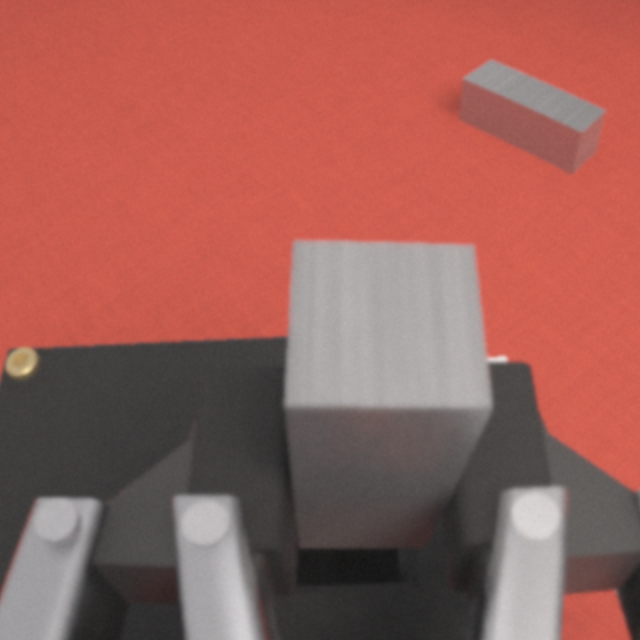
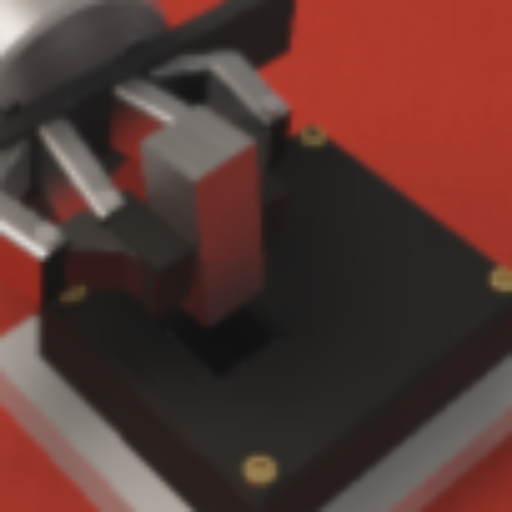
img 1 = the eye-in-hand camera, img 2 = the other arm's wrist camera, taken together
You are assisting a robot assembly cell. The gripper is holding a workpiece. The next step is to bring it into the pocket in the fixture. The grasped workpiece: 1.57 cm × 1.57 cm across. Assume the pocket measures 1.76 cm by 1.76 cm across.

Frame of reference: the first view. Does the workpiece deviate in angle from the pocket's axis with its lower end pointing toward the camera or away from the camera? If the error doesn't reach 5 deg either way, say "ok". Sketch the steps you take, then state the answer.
If it were straight, the workpiece would be seen about 27° from end-on
It's seen about 20° from end-on
Its tail end leans 27 - 20 = 7° toward the camera, so its lower end points away from the camera
So: away
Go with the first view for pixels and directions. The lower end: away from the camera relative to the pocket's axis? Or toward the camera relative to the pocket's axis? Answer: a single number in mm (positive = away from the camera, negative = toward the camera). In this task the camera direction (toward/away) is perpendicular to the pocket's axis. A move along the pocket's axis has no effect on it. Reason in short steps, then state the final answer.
The first view: lower end at (361, 489), pocket at (342, 524)
The second view: lower end at (210, 287), pocket at (220, 325)
Let g be the gap along the axis, d the offset away from the first view's camera, and s the offset to the right in the first view
s ≈ 3.0 mm
In the first view it looks 4.2 mm out along the axis: 0.41 g + 0.91 d - 0.03 s = 4.2
In the second view it looks 7.4 mm out along the axis: 0.62 g - 0.48 d - 0.61 s = 7.4
Solving: g = 13.7 mm, d = -1.5 mm
So: -1.5
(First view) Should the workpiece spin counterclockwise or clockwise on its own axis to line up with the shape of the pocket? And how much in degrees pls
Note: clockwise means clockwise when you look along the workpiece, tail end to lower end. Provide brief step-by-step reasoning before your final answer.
Across its lower end, its midline runs from (300, 489) to (422, 489)
Matched to the pocket, that would run from (300, 490) to (422, 488)
So it's rolled about 1° clockwise
So: counterclockwise, 1 deg
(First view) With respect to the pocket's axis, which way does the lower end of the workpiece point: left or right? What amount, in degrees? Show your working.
Lower end at (361, 489)
30 mm back along its center line: (377, 382)
If it were straight, that would be at (355, 347)
The difference has a component of 19.0 px right
At about 10.63 px/mm, that's 19.0 / 10.63 = 1.8 mm
Its tail end leans asin(1.8 / 30) = 3° that way, so its lower end points left
So: left, 3 deg
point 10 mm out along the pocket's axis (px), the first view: (339, 494)
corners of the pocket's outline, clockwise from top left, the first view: (283, 473), (399, 469), (406, 578), (282, 582)
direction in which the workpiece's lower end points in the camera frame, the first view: [-0.07, 0.49, 0.87]
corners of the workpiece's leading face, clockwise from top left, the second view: (157, 287), (213, 249), (264, 288), (208, 328)
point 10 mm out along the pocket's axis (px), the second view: (224, 295)
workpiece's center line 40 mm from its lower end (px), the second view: (197, 145)
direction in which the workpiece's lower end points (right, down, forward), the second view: [0.12, 0.79, 0.61]
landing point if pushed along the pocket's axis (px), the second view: (206, 328)
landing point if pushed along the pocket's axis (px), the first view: (363, 531)
